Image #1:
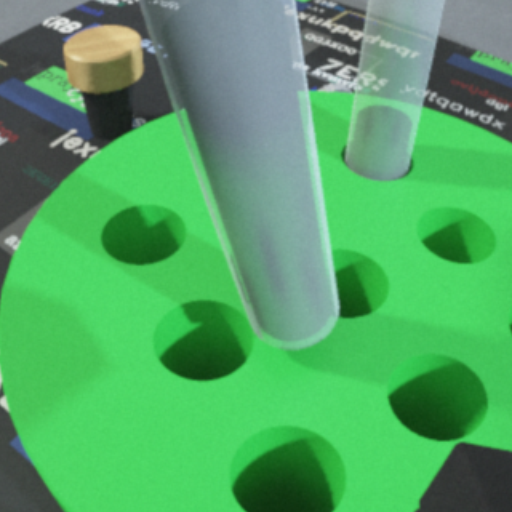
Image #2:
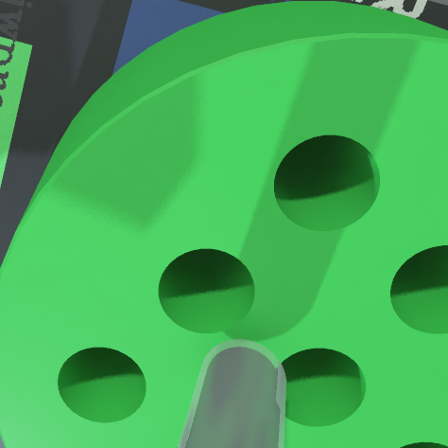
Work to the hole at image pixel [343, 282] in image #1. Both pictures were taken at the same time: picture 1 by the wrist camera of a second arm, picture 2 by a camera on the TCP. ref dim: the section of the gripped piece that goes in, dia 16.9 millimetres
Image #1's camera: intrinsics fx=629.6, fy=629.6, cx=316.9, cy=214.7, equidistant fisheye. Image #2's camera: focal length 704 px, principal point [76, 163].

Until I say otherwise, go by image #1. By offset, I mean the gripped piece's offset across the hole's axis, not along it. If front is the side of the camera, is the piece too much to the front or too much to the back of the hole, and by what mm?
Too much to the front, 15.2 mm.
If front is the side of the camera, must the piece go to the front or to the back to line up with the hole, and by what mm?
To the back, 15.2 mm.
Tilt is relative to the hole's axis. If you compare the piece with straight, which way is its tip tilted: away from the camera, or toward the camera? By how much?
Away from the camera, 9.1 degrees
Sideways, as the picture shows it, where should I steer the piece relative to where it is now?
Further right
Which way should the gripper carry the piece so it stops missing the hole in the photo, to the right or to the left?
It should carry it to the right.
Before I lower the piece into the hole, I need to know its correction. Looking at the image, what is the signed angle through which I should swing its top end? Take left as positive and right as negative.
-10.1°
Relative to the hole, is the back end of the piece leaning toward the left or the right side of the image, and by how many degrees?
Toward the left side, 10.1 degrees
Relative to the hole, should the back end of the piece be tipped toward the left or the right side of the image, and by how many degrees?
Toward the right side, 10.1 degrees
